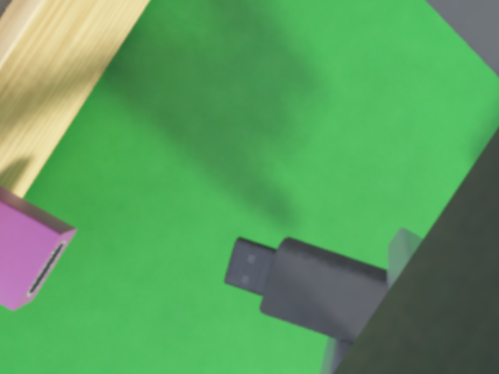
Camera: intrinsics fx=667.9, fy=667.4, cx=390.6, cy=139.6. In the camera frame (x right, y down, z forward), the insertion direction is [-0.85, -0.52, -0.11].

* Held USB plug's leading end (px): (231, 259)
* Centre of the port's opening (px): (46, 268)
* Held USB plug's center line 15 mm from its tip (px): (319, 289)
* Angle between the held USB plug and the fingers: 84.5°

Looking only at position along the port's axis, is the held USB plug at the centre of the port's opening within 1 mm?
No
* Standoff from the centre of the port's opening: 23.5 mm
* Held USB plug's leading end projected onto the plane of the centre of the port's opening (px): (100, 185)

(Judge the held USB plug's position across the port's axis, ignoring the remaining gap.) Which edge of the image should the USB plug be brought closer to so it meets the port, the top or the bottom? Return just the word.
bottom

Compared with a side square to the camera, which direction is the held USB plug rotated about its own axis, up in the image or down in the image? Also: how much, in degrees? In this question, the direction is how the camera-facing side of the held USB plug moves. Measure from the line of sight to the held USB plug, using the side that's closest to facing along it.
24.7° down

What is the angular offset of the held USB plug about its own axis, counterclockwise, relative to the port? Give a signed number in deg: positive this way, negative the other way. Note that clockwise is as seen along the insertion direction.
14.7

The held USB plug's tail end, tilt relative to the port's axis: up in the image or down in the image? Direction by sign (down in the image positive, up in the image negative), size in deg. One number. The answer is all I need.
-9.7

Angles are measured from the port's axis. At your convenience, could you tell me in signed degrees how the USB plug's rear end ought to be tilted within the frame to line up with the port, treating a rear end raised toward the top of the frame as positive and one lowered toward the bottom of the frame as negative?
-9.7°

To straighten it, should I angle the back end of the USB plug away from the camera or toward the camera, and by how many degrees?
Away from the camera, 12.0 degrees

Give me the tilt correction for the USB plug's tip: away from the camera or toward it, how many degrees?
Toward the camera, 12.0°
